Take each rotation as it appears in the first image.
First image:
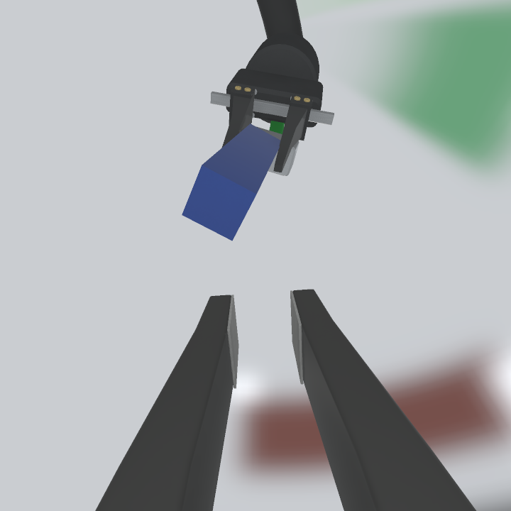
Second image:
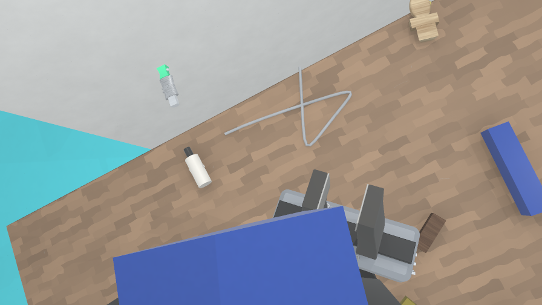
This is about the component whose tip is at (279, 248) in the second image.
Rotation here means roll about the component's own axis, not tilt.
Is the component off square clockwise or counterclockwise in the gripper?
Clockwise
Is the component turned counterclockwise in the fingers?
No
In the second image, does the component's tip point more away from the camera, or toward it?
Away
